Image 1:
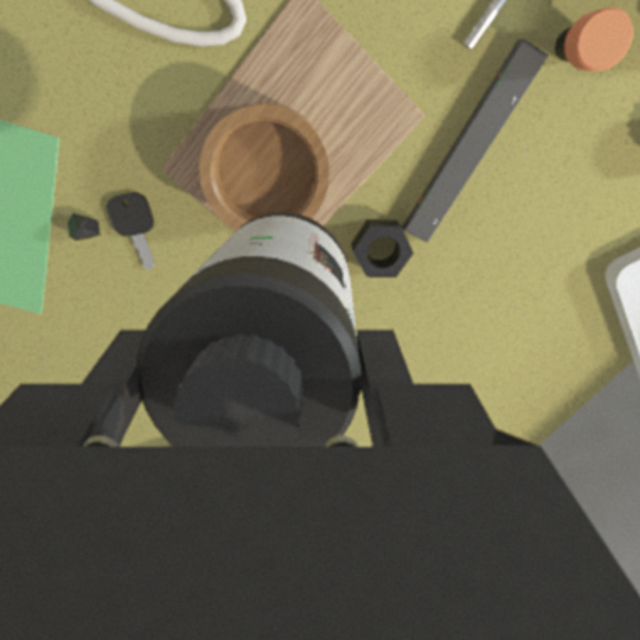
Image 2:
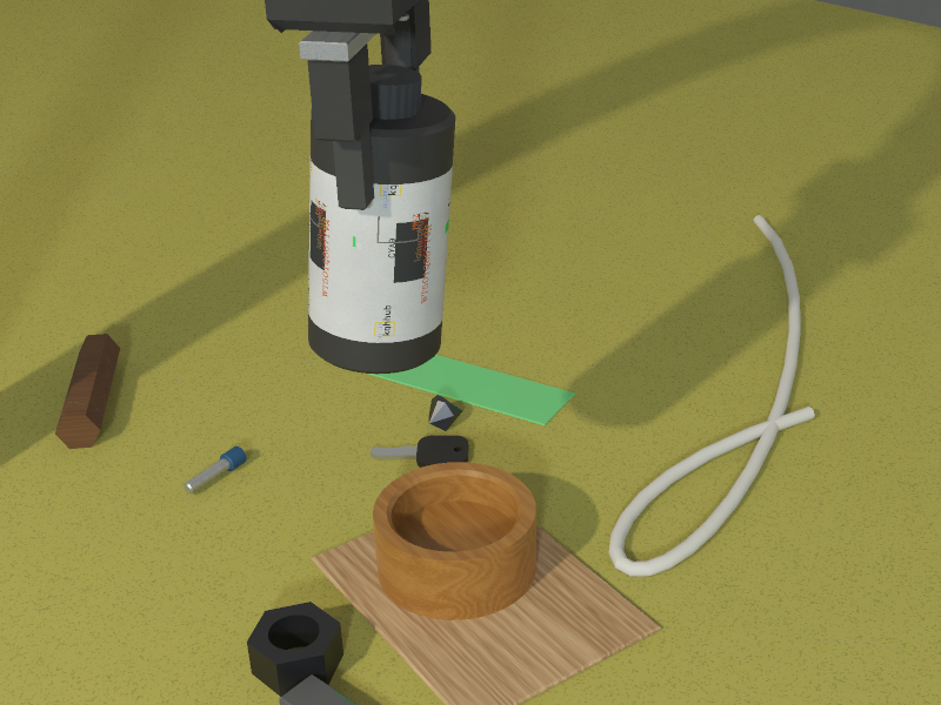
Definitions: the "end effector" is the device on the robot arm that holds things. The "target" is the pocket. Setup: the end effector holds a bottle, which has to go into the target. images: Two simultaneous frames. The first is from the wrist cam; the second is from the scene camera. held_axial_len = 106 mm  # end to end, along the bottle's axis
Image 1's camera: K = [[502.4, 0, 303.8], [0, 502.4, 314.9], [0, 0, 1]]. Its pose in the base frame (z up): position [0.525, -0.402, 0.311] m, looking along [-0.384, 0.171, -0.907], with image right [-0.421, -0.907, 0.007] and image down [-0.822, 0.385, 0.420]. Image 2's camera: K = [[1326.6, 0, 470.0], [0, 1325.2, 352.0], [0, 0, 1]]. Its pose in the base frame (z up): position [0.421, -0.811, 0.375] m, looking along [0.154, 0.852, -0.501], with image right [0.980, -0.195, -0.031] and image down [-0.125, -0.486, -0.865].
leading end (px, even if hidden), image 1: [284, 275]
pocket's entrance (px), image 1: [264, 175]
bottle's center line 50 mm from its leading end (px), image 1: [269, 318]
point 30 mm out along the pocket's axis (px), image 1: [260, 185]
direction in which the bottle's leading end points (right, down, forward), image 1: [0.05, -0.34, 0.94]
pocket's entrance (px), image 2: [454, 508]
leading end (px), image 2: [374, 344]
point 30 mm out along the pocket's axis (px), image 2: [451, 449]
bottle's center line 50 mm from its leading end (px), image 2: [379, 224]
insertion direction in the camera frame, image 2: [0.03, 0.86, 0.50]
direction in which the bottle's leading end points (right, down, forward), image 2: [-0.07, 0.88, 0.47]
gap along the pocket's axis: 0.0842 m
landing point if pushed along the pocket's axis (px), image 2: [388, 519]
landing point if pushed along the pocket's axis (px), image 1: [288, 222]
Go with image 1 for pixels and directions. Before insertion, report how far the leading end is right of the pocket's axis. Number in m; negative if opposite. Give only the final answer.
0.0123
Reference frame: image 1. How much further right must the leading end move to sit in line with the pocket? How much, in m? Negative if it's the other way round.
-0.0123
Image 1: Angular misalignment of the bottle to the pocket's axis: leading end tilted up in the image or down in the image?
down
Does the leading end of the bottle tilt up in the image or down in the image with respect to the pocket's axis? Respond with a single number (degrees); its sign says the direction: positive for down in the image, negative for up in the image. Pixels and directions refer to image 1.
5
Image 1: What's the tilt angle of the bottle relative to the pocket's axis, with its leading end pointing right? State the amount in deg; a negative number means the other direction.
3
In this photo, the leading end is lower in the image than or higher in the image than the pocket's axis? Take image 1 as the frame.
lower
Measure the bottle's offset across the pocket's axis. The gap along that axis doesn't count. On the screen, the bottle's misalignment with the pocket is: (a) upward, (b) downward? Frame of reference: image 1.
(b) downward
